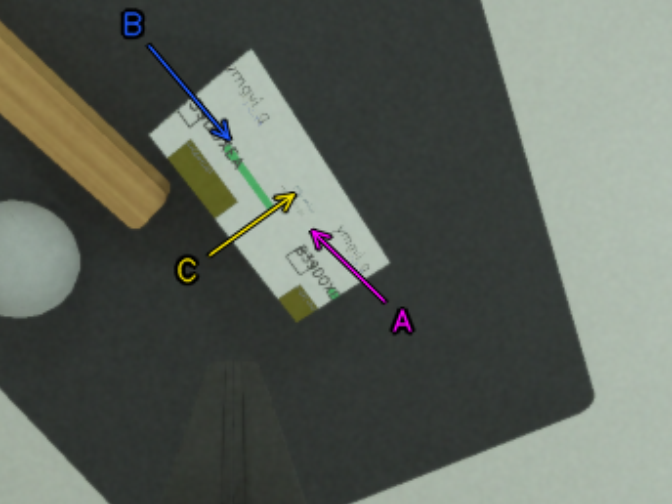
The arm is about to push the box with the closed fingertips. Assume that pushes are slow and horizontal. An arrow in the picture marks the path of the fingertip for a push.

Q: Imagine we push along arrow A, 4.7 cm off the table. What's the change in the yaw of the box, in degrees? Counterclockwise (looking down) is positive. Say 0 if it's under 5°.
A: 0
